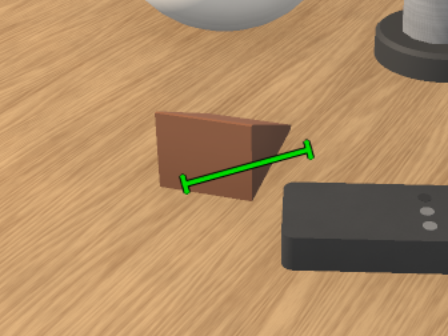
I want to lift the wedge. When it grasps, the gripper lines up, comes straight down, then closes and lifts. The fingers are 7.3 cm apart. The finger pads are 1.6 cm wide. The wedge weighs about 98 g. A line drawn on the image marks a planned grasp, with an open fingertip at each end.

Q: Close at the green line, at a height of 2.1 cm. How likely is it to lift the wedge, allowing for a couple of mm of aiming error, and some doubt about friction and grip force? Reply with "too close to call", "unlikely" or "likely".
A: unlikely
